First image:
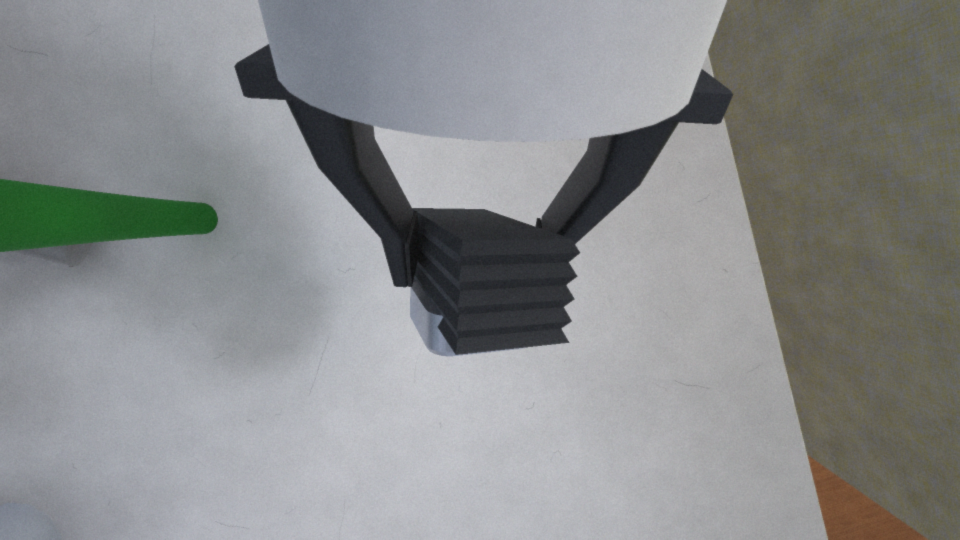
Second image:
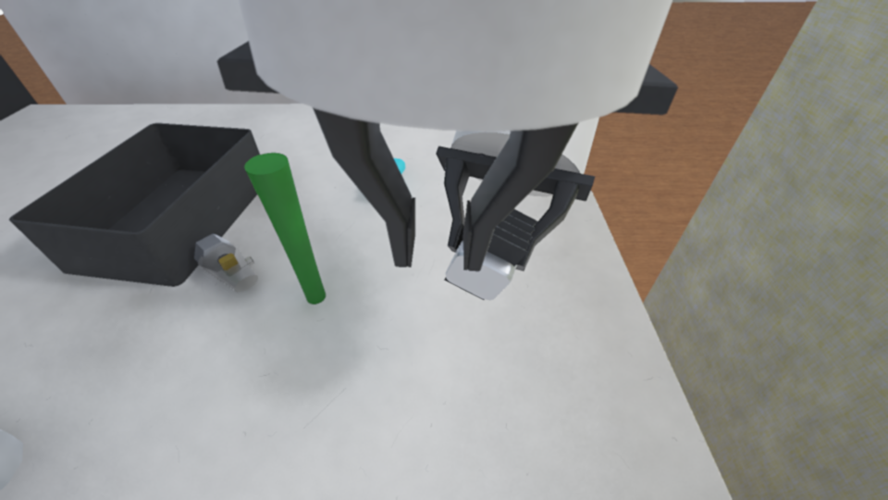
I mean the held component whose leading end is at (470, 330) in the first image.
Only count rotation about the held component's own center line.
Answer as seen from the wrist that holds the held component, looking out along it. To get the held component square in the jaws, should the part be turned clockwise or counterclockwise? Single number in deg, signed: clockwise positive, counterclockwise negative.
+20
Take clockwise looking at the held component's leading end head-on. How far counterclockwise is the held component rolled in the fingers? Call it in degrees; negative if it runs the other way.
-20
